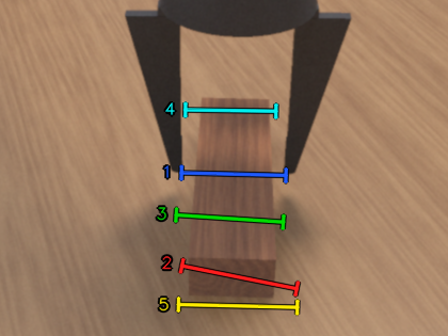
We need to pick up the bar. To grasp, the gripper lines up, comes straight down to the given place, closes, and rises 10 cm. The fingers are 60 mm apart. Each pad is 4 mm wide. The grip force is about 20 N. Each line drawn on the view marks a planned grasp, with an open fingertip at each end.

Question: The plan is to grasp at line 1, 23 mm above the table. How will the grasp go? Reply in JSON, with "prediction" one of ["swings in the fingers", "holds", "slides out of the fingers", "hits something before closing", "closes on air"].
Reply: {"prediction": "holds"}
